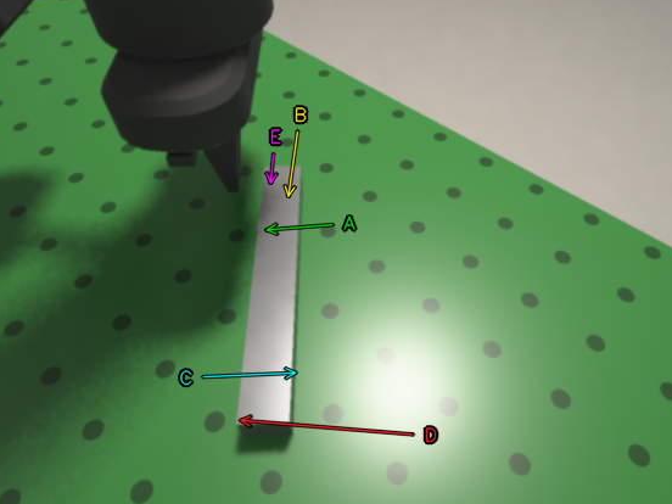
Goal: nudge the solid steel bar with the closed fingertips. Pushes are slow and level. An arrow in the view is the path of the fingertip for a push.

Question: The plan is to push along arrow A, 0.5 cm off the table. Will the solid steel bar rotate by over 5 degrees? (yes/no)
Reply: yes
